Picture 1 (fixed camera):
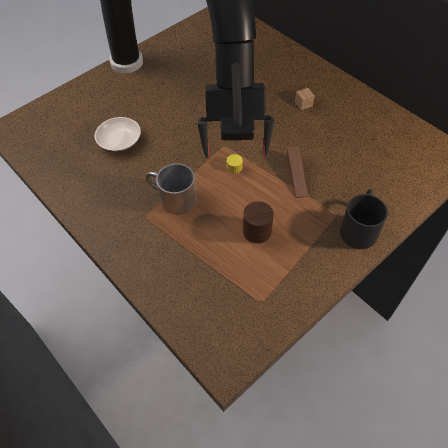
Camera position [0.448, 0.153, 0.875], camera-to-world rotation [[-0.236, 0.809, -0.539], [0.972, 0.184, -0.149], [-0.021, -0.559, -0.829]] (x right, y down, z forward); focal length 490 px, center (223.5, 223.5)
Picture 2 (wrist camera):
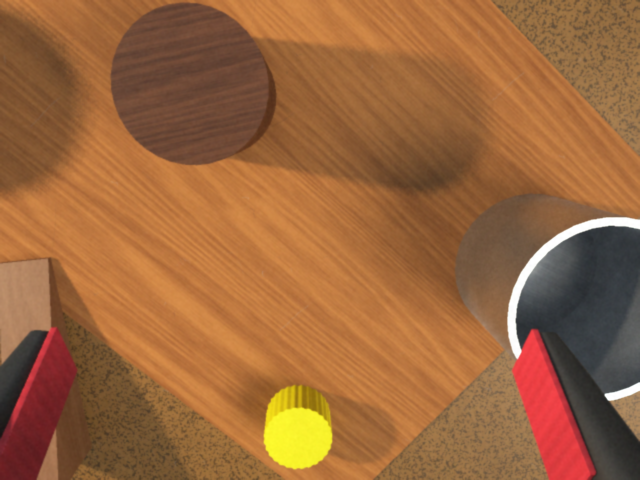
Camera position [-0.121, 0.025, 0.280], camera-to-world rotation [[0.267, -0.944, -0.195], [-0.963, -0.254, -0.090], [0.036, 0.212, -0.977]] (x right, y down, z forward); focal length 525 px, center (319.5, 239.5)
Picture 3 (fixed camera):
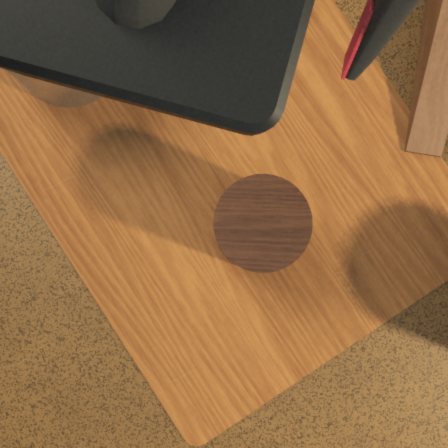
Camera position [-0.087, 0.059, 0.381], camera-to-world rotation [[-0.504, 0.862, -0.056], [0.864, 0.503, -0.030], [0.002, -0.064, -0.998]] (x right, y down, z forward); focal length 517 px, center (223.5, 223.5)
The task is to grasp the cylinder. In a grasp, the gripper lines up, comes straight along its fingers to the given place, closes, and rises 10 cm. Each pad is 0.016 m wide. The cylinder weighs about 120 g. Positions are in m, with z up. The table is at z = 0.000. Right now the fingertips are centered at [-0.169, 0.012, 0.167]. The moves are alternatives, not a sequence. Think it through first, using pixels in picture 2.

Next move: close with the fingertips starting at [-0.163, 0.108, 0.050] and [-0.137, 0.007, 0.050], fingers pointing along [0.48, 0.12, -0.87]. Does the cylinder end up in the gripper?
Open fingertips: [87, 170] and [329, 174]
Their height above the table: 0.050 m
Way in: clear.
The fingers overlap it by 0.005 m from their tips.
They meet a corner or a slope.
That's too steep for friction to hold.
Answer: No.

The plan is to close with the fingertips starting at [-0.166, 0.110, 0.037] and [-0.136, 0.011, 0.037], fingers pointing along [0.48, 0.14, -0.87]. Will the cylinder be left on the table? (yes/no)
Open fingertips: [93, 172] and [322, 166]
Their height above the table: 0.037 m
Way in: clear.
The fingers overlap it by 0.005 m from their tips.
They only catch its edge, so the first finger pushes it aside.
Answer: yes

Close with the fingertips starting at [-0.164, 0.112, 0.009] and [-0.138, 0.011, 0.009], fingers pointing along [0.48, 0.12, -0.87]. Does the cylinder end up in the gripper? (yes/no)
Open fingertips: [111, 163] and [317, 166]
Their height above the table: 0.009 m
Way in: clear.
The fingers overlap it by 0.006 m from their tips.
They meet a corner or a slope.
That's too steep for friction to hold.
Answer: no

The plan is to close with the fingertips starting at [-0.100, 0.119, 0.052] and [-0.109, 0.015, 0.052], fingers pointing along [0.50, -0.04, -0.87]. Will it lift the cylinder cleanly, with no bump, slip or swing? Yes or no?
Open fingertips: [86, 11] and [330, 104]
Their height above the table: 0.052 m
Way in: clear.
The fingers overlap it by 0.021 m from their tips.
Width at the pads: 0.060 m
Once gripped, the pads press on it head-on.
Weight: about 120 g
Center of mass: [205, 91]
The pads can hold that.
Answer: Yes

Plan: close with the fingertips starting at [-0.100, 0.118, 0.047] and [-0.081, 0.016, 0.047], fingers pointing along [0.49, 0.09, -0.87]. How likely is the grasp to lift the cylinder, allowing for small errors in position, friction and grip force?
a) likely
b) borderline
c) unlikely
Open fingertips: [94, 14] and [346, 38]
Their height above the table: 0.047 m
Way in: clear.
The fingers overlap it by 0.028 m from their tips.
Width at the pads: 0.058 m
Once gripped, the pads press on it about 10° from head-on.
Weight: about 120 g
Center of mass: [205, 91]
The pads can hold that.
Answer: a

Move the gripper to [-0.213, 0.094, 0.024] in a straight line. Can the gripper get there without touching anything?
Path of the gripper's tip: [298, 349] to [118, 270]
Height above the table: 0.167 m to 0.024 m
Nothing is in the way.
Answer: Yes
